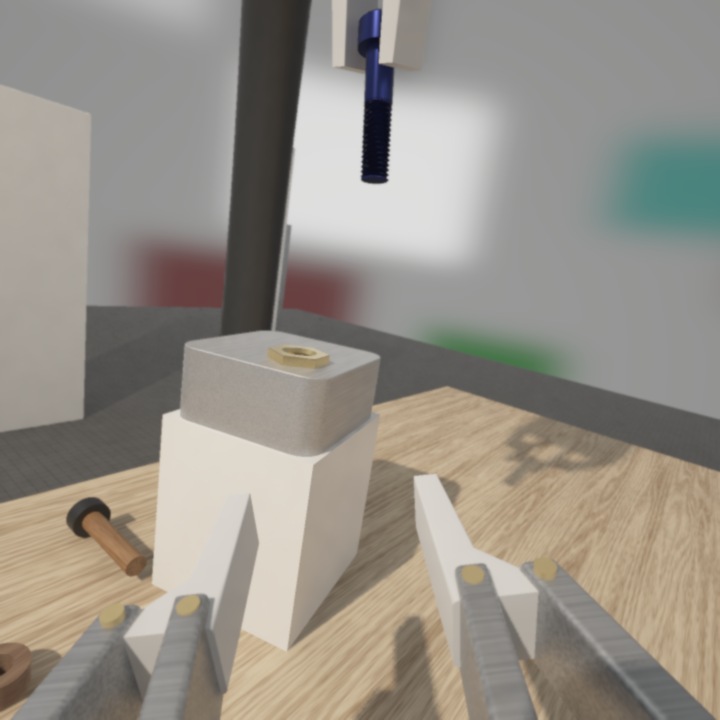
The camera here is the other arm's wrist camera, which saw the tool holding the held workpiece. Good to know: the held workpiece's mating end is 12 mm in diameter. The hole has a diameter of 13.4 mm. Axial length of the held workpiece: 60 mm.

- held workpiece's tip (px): (374, 181)
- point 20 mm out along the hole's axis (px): (304, 310)
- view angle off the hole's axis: 78°
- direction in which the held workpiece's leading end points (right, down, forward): [-0.05, 0.99, 0.13]
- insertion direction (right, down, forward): [-0.15, 0.97, 0.21]
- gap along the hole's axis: 79 mm
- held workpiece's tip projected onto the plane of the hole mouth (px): (346, 368)
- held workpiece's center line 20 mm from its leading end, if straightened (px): (382, 128)
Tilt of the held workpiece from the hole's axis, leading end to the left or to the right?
right
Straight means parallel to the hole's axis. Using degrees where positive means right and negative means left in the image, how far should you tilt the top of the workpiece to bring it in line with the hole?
6°
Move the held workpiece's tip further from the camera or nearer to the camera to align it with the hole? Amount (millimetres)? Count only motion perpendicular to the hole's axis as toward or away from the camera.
Hard to tell from this view: probably between 19 mm further and 29 mm further. I'd look again from closer, or from another side.
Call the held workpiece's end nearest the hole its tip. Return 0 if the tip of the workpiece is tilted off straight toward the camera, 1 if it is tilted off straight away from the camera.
0
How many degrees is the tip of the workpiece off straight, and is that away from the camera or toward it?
5°, toward the camera
